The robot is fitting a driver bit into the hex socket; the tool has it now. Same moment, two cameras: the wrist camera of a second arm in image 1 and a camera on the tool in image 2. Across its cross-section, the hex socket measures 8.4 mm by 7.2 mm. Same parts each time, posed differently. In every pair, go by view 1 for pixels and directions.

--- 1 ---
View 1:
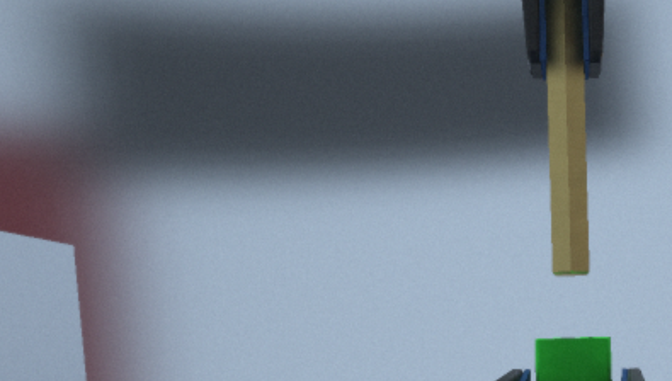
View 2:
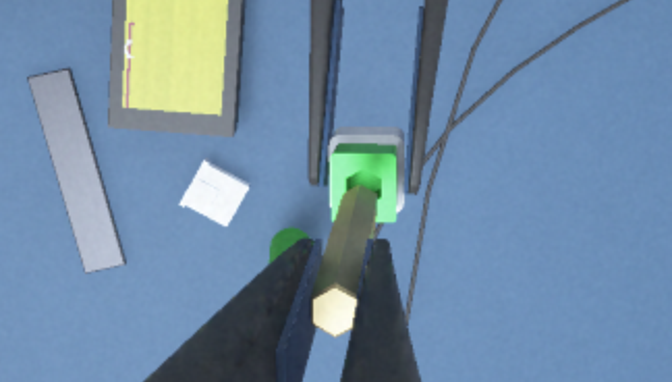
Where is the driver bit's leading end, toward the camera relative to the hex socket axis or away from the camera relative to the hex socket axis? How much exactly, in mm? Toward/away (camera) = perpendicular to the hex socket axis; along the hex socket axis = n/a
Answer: 0.0 mm
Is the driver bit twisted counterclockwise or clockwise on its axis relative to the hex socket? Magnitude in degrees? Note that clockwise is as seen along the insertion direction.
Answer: 0°
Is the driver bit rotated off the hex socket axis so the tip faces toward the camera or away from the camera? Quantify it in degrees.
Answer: 0°
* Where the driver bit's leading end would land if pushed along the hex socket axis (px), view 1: (572, 337)

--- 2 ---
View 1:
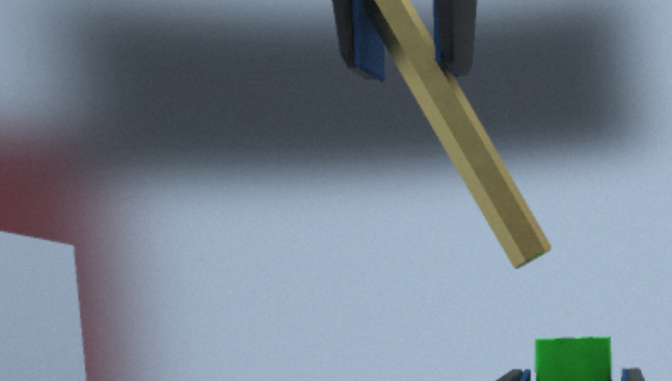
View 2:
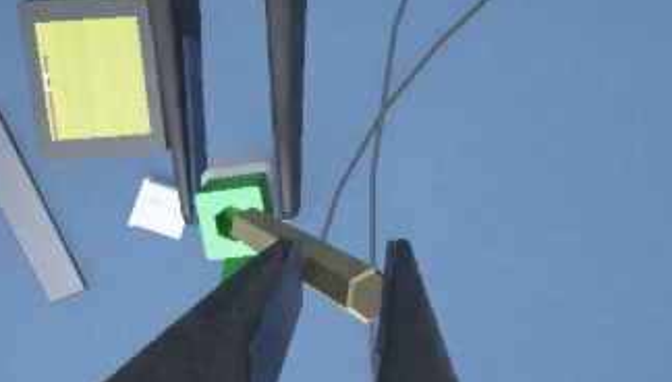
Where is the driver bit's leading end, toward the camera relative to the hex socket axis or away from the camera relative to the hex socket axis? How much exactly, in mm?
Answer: Toward, 3.7 mm
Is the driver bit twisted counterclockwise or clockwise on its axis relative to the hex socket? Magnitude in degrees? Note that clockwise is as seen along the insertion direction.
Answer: Clockwise, 20°
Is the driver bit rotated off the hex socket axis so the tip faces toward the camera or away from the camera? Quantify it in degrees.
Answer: Away, 4°
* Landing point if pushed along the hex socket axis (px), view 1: (536, 339)

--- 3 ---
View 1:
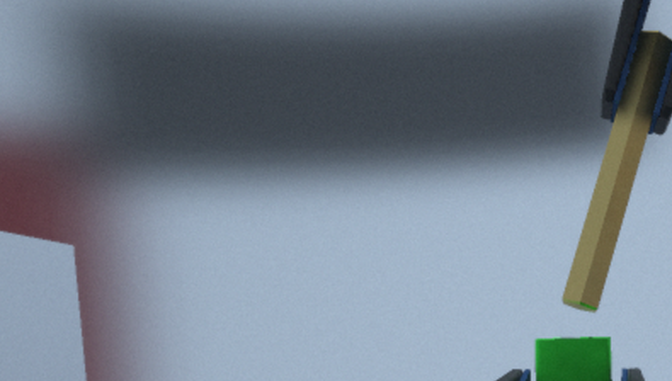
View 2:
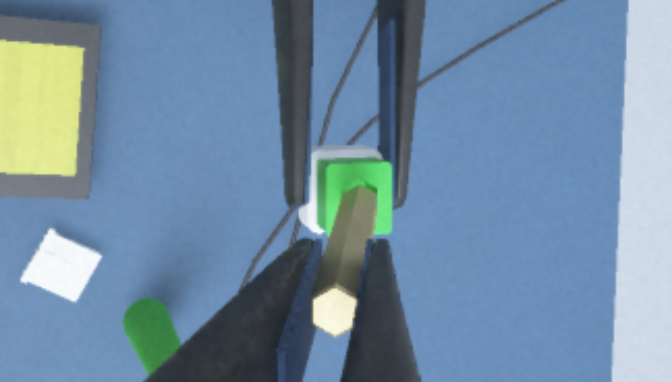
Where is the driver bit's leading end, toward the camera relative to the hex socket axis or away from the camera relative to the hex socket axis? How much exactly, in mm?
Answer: Toward, 0.1 mm
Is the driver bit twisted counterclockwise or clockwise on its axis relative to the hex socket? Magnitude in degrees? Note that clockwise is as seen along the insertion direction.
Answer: Counterclockwise, 1°
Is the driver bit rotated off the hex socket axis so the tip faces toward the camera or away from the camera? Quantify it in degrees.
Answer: Toward, 7°
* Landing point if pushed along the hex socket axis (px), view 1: (579, 337)

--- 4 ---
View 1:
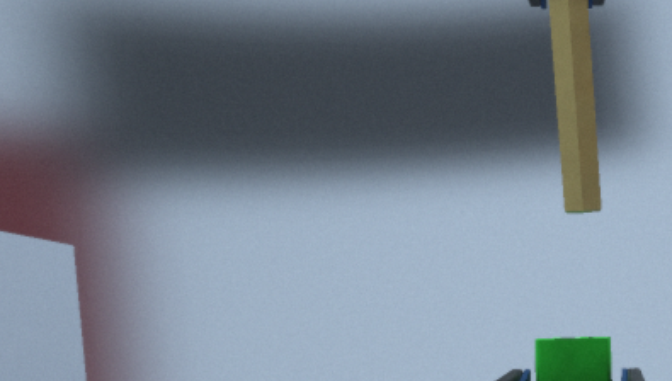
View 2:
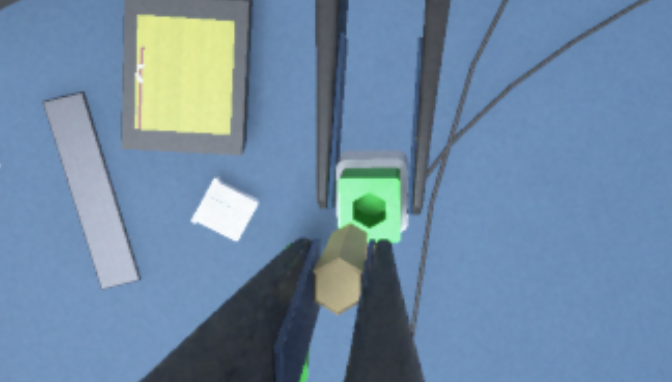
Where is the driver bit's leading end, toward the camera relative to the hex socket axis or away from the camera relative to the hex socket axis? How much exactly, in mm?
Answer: Toward, 0.2 mm
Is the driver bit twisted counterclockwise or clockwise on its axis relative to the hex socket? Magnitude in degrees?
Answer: Clockwise, 1°
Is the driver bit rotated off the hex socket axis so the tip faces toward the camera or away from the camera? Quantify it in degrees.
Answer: Away, 11°
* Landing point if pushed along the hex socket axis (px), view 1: (586, 337)
